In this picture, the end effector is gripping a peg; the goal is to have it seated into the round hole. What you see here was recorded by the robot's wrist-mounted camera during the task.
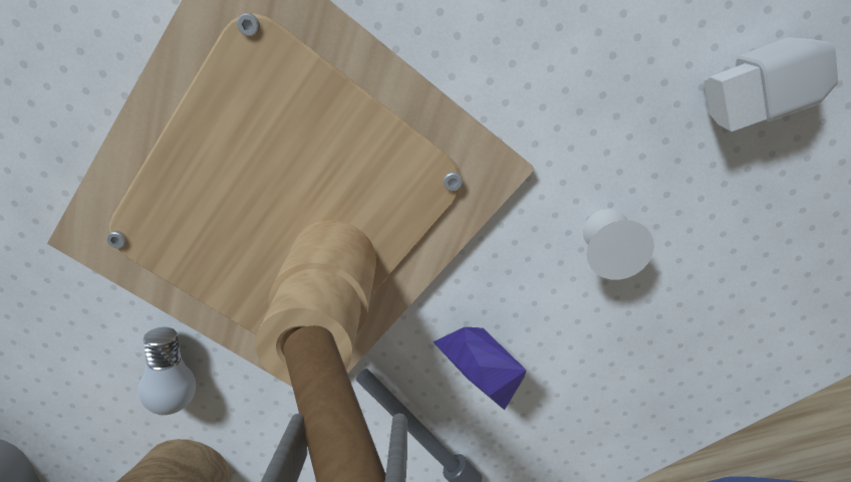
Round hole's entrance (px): [303, 349]
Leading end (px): [309, 346]
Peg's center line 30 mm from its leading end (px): [339, 440]
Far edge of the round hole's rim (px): [297, 367]
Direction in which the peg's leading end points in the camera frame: [-0.36, -0.46, 0.81]
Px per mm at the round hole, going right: 3.7
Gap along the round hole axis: 13.7 mm
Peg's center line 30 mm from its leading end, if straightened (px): [279, 440]
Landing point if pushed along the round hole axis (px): [319, 315]
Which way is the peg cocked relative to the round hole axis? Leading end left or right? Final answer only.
Left
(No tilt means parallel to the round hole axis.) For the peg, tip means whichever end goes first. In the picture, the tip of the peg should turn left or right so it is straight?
right
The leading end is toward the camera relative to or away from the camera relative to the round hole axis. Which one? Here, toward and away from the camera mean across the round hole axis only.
Toward
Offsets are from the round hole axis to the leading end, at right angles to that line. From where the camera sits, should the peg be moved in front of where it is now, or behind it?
behind
